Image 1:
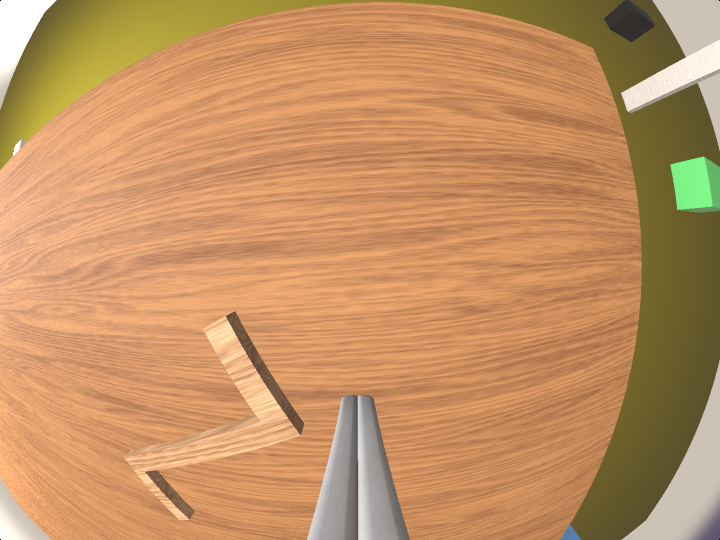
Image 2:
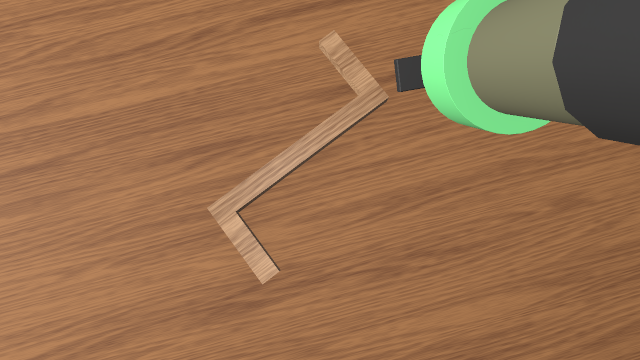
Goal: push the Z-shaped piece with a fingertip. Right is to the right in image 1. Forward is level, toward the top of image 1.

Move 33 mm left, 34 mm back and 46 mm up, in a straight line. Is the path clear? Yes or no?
Yes

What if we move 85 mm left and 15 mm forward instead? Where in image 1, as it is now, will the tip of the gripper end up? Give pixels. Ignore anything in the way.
[185, 357]
